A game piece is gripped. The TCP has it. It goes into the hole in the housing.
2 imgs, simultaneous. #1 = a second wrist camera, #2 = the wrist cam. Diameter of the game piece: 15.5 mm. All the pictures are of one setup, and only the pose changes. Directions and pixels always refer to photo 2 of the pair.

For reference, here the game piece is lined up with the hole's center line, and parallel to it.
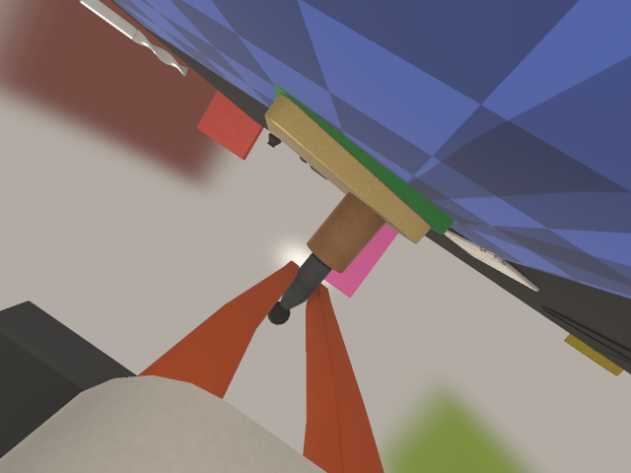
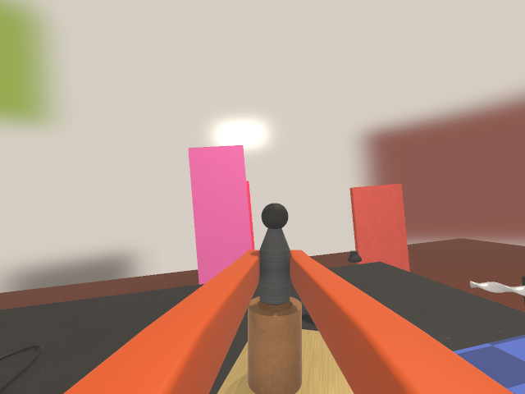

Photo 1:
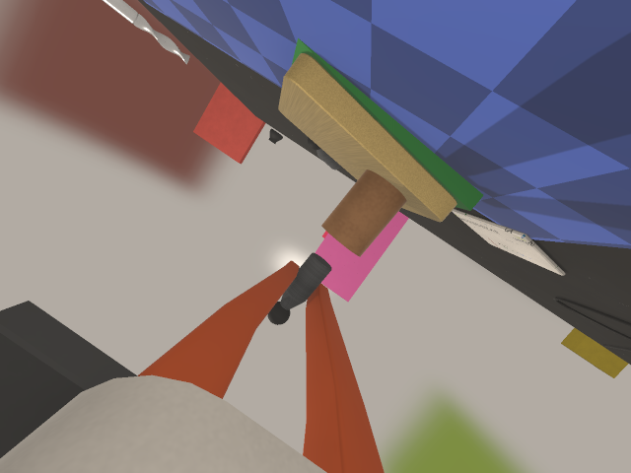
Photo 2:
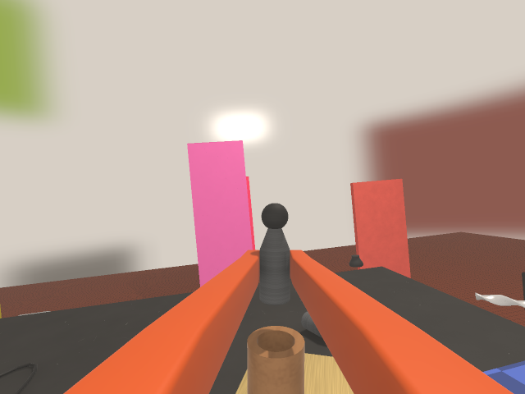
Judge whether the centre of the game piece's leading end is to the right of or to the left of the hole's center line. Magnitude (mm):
left, 0.4 mm

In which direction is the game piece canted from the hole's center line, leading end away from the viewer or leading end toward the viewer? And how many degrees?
toward, 1°

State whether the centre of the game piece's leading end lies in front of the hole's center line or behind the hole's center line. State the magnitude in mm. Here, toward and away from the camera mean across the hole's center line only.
behind, 7.9 mm
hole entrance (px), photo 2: (275, 340)
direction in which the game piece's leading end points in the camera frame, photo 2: [0.00, 1.00, 0.00]
